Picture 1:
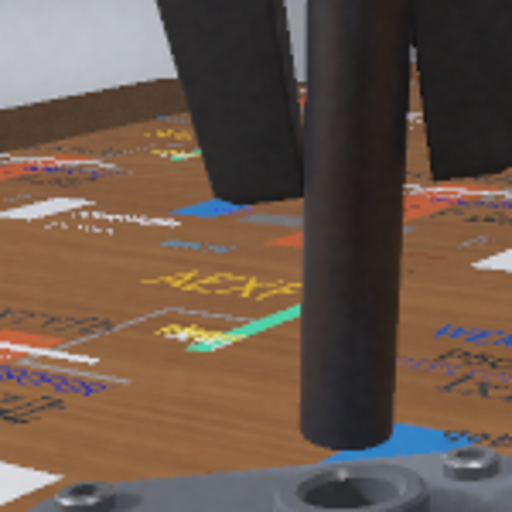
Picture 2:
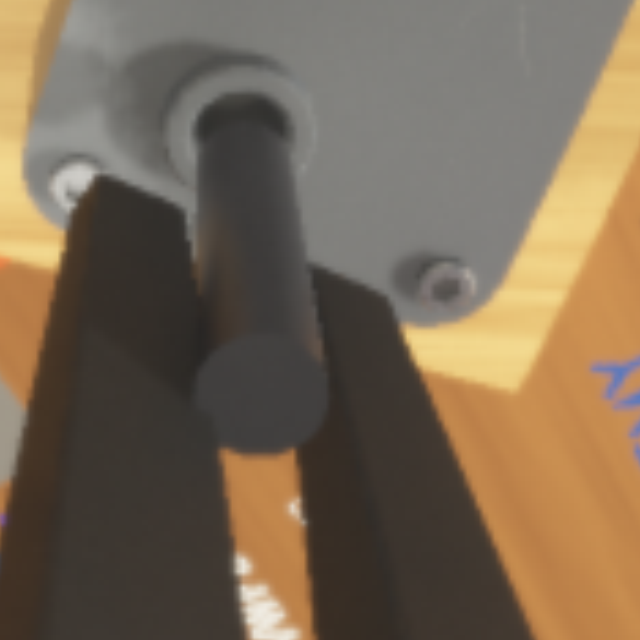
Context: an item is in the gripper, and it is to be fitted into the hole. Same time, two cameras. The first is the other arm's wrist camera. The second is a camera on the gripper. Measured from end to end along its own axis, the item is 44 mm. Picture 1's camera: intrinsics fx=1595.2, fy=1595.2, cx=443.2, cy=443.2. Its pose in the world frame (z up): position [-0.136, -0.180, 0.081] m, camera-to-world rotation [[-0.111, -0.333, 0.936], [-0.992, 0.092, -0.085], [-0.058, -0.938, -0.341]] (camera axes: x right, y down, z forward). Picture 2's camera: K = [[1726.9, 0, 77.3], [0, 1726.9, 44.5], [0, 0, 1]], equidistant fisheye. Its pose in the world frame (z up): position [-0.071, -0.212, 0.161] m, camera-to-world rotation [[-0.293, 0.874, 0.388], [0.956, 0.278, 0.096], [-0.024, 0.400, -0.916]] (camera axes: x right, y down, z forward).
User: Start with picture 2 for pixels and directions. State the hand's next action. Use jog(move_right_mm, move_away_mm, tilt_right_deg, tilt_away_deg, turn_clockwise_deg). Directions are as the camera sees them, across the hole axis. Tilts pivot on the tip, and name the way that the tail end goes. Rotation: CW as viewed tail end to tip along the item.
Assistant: jog(0.0, 0.0, 1, 11, 0)
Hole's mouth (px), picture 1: (351,487)
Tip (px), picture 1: (346,428)
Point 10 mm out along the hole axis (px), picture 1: (341,372)
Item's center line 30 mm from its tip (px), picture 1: (358,64)
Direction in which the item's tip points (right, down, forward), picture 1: [-0.06, 0.88, 0.48]
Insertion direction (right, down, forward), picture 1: [0.06, 0.94, 0.34]
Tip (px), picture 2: (243,167)
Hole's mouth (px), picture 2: (239,138)
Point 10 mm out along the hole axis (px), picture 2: (247,196)
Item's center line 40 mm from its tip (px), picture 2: (259,368)
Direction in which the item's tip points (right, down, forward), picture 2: [0.07, -0.22, 0.97]
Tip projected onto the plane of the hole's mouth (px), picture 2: (240,138)
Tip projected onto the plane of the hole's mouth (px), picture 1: (351,487)
